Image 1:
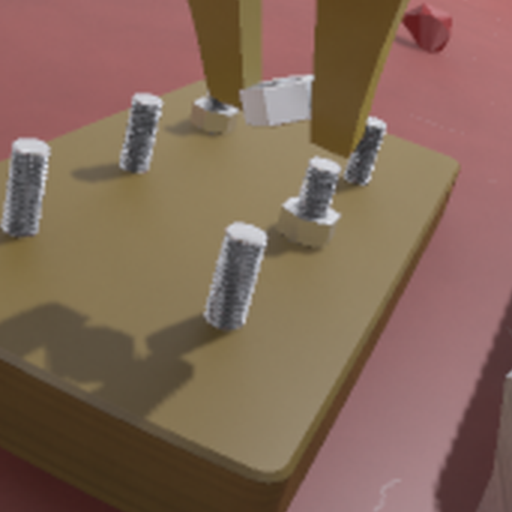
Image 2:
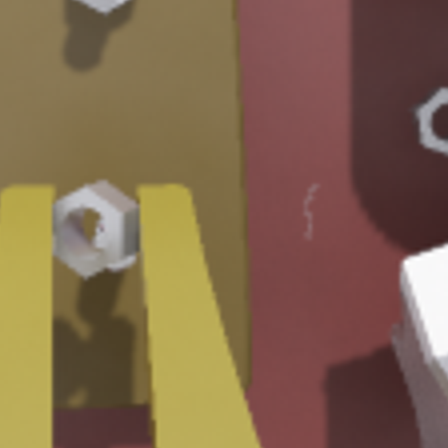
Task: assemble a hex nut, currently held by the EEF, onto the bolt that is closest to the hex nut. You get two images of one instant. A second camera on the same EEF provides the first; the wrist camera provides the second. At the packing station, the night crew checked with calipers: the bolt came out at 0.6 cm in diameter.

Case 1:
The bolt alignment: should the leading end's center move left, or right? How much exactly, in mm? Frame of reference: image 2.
1 mm right
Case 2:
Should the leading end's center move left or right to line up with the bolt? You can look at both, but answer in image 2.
right
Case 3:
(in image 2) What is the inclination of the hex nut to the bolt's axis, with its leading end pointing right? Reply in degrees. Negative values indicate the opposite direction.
26.1
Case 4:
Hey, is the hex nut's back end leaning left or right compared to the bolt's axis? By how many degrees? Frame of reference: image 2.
26.1° left
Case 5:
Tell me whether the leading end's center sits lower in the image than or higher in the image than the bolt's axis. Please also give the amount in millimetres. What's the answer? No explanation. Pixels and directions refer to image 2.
6 mm higher
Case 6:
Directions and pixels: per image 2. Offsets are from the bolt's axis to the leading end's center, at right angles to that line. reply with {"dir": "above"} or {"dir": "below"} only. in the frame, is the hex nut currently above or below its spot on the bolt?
{"dir": "above"}
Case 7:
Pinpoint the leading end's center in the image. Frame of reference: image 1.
(286, 119)
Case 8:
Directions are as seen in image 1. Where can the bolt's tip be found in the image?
(247, 232)
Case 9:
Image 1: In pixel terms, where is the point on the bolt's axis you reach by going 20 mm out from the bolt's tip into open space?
(284, 96)
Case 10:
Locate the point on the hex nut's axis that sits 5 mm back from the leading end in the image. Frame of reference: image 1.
(279, 83)
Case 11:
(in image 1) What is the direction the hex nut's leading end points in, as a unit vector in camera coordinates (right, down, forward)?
[0.16, 0.94, 0.30]
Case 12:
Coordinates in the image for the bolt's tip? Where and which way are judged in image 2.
(114, 249)
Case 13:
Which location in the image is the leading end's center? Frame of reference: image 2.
(105, 224)
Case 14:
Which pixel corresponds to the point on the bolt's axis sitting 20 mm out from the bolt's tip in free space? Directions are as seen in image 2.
(112, 282)
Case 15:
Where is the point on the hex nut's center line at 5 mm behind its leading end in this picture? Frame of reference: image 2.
(85, 232)
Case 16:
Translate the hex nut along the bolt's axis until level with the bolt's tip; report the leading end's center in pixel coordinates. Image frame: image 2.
(107, 205)
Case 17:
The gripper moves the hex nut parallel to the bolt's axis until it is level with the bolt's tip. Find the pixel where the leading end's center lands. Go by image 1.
(258, 217)
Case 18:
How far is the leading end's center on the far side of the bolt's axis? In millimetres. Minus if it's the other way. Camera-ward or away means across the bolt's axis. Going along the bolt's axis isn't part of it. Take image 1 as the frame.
6
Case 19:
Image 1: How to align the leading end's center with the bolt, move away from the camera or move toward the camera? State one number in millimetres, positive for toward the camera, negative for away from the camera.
6
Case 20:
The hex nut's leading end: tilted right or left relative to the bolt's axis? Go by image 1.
right
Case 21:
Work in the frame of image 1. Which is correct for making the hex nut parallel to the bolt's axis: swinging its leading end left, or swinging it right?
left
